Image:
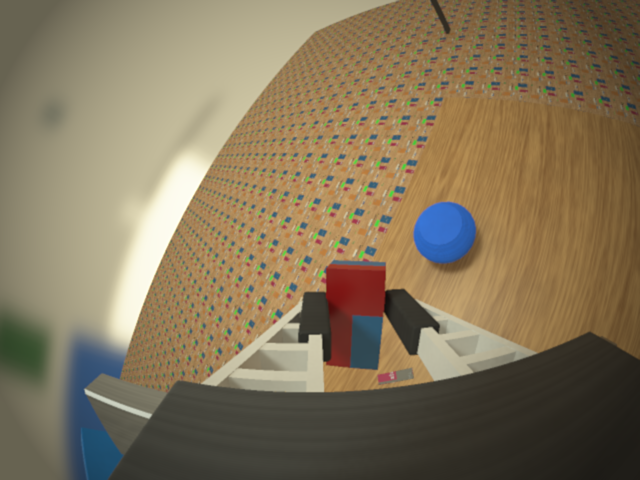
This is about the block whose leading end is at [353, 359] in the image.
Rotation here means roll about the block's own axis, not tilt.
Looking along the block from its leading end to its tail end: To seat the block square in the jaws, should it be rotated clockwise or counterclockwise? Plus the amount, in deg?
clockwise, 15°
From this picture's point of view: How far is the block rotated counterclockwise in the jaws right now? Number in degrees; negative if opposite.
-15
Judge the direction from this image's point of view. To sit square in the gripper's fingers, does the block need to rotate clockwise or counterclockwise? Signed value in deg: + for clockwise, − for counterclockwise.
-15
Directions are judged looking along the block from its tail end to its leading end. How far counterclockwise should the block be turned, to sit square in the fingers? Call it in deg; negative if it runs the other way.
15
